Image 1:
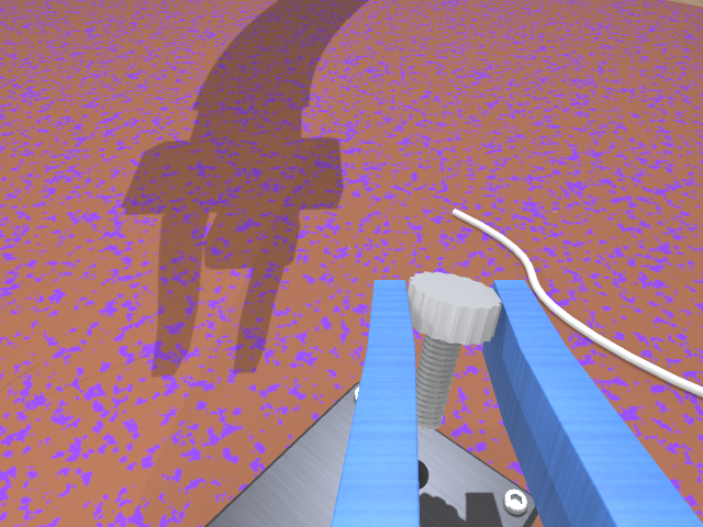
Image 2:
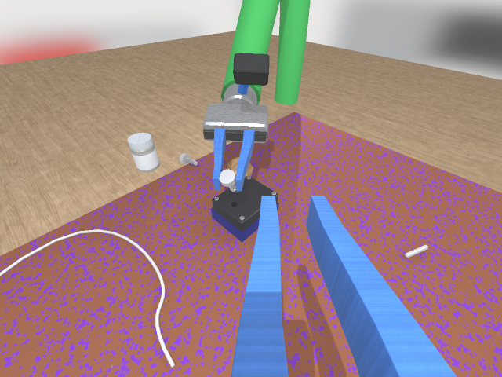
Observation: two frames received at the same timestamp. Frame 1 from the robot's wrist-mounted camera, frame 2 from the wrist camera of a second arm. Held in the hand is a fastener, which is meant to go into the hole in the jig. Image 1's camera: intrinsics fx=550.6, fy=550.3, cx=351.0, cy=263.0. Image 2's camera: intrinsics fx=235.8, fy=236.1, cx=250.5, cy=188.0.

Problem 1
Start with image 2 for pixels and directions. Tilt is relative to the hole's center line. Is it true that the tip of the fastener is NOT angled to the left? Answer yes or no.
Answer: yes
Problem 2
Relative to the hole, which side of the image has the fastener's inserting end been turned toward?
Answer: Right
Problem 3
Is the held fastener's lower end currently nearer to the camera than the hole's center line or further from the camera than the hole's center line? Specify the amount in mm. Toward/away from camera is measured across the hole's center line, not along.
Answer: Further, 1.5 mm
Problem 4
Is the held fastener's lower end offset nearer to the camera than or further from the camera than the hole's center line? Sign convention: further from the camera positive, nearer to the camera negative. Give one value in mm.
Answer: 1.5
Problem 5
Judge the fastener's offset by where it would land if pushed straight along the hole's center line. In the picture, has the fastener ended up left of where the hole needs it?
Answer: Yes
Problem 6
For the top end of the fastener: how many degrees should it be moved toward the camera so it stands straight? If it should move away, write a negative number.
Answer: -20°
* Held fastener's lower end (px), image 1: [423, 419]
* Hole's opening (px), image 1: [411, 473]
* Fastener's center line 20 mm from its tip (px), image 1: [443, 339]
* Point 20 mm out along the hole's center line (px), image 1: [417, 428]
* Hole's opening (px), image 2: [234, 204]
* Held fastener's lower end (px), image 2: [233, 188]
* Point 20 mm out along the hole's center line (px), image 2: [234, 193]
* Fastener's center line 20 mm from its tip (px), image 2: [229, 181]
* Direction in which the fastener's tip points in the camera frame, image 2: [0.16, 0.44, 0.88]
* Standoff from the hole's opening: 25.7 mm
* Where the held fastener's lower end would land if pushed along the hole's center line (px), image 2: [233, 203]
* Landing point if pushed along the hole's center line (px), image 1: [414, 479]
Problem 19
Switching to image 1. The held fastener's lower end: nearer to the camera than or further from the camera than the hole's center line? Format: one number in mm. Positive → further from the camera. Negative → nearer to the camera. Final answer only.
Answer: -1.2
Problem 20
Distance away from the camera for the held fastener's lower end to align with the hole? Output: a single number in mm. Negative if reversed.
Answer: 1.2
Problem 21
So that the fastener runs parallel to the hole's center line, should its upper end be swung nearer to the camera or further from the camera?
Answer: Nearer
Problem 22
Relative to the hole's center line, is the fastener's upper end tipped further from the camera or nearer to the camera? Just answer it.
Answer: Further
